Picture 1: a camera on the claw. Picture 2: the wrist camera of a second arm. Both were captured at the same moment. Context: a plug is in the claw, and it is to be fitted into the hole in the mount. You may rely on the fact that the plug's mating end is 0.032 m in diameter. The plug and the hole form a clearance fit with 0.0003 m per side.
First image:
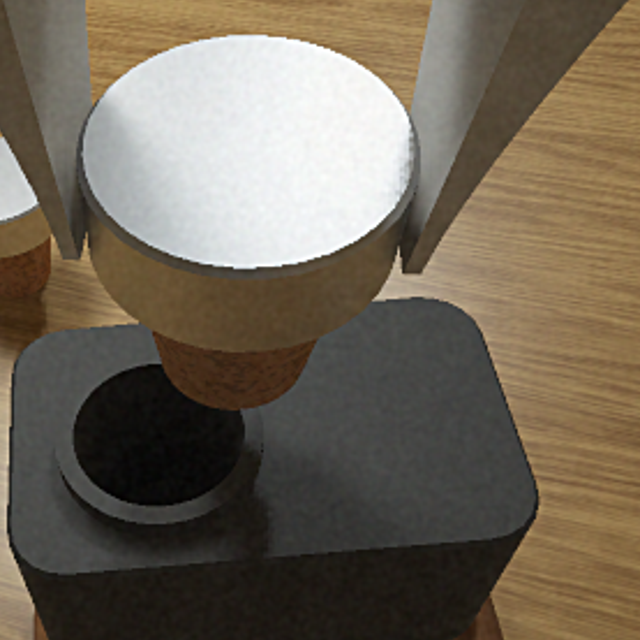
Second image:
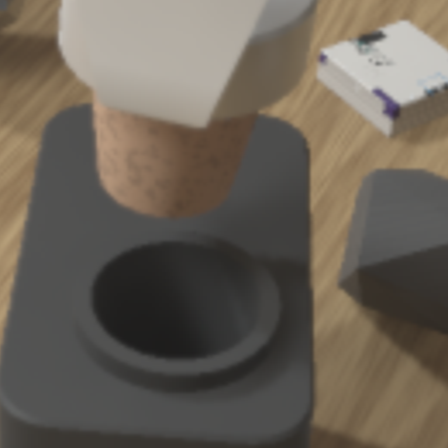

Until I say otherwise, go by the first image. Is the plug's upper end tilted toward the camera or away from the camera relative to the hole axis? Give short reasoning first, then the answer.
Leading end at (232, 347)
30 mm back along its center line: (240, 226)
If it were straight, that would be at (235, 216)
The difference has a component of 9.4 px toward the camera
At about 4.8 px/mm, that's 9.4 / 4.8 = 2.0 mm
Its upper end leans asin(2.0 / 30) = 4° that way, so its leading end points away from the camera
Final answer: toward

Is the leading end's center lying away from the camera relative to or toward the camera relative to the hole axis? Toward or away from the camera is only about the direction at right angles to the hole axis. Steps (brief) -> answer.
The first image: leading end at (232, 347), hole at (158, 431)
The second image: leading end at (165, 175), hole at (176, 298)
Let g be the gap along the axis, d the offset away from the first image's camera, and s the offset to the right in the first image
s ≈ 14.0 mm
In the first image it looks 13.1 mm out along the axis: 0.56 g + 0.82 d - 0.06 s = 13.1
In the second image it looks 23.1 mm out along the axis: 0.73 g + 0.05 d + 0.68 s = 23.1
Solving: g = 18.3 mm, d = 4.5 mm
Final answer: away

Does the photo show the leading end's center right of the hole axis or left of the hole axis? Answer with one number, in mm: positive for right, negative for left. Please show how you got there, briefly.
Leading end at (232, 347), hole at (158, 431)
Gap along the axis ≈ 18.3 mm
Pushed straight in, it lands at (231, 409)
Its miss has a component of 74.1 px right
Scale that way ≈ 5.28 px/mm
Offset = 74.1 / 5.28 = 14.0 mm
Final answer: 14.0
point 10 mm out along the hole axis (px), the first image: (155, 399)
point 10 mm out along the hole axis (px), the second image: (178, 259)
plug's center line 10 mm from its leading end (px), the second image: (171, 133)
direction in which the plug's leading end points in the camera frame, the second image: [-0.07, 0.81, 0.58]
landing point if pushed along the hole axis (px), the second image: (162, 247)
